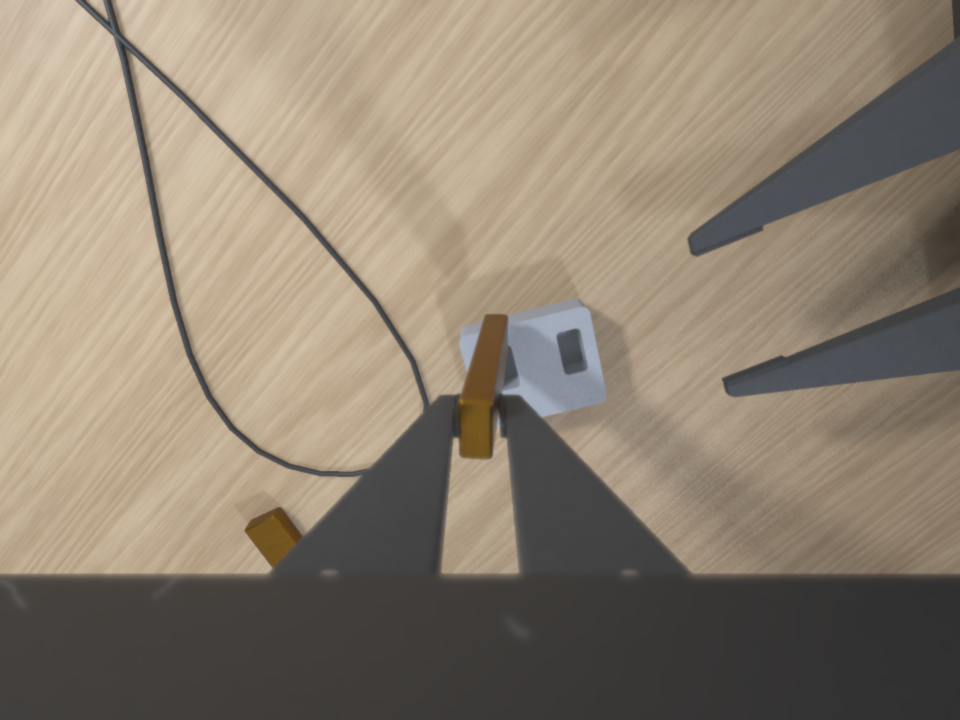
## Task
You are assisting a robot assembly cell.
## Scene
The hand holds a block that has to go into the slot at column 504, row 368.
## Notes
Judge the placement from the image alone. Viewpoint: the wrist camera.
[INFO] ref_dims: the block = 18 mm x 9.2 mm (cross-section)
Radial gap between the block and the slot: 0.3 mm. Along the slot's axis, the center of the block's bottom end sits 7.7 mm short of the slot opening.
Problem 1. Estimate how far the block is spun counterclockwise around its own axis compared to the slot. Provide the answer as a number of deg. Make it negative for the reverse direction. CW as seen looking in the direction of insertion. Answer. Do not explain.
-15
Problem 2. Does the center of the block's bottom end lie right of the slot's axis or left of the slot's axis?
left
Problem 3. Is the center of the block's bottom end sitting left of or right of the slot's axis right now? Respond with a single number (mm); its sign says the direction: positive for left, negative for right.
1.7
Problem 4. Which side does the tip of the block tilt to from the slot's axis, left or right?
right
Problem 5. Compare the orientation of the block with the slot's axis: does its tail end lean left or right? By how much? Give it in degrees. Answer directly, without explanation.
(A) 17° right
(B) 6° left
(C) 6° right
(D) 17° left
B
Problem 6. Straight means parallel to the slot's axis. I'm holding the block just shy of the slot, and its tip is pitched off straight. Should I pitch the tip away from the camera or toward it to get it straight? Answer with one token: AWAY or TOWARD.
AWAY
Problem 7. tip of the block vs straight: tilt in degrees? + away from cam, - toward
-3°
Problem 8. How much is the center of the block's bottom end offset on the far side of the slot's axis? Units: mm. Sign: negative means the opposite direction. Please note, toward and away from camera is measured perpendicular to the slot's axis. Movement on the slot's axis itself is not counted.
-16.5
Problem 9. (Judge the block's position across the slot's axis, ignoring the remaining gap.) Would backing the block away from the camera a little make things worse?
No
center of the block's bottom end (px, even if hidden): [496, 335]
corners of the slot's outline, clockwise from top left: [486, 350], [510, 344], [521, 386], [498, 392]
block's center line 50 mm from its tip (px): [483, 393]
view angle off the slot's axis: 20°
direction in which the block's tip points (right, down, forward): [0.10, -0.39, 0.92]
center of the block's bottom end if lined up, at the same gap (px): [504, 375]
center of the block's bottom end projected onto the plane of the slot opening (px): [495, 330]
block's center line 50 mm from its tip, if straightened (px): [500, 382]
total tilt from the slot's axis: 7°
